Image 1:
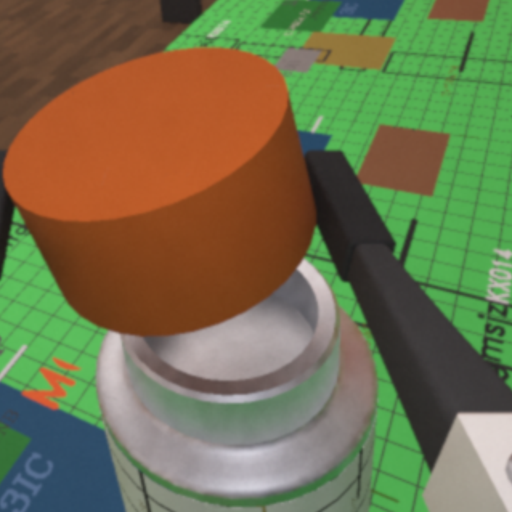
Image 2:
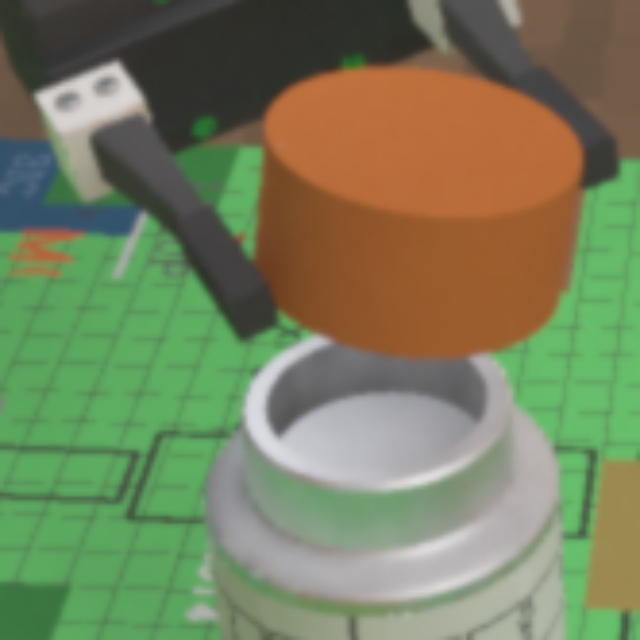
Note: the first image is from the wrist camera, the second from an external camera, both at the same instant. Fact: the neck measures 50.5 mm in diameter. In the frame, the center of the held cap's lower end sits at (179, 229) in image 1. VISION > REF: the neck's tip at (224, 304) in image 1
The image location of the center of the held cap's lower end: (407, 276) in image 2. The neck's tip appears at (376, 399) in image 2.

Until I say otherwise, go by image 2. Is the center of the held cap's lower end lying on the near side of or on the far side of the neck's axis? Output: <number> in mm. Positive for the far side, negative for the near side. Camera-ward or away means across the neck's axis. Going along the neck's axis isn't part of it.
4
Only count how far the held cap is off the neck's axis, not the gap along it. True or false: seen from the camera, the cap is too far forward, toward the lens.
False
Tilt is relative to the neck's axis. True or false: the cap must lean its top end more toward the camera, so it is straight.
True
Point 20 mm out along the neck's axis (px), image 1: (218, 238)
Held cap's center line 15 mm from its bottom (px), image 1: (158, 174)
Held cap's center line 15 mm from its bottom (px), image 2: (416, 203)
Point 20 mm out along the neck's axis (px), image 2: (370, 311)
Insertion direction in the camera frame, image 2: [0.00, 0.84, 0.54]
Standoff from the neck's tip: 25 mm
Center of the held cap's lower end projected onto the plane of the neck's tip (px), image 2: (414, 384)
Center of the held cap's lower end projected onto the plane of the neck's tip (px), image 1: (190, 311)
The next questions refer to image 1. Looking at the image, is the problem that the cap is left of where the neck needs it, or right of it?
It's left of it.
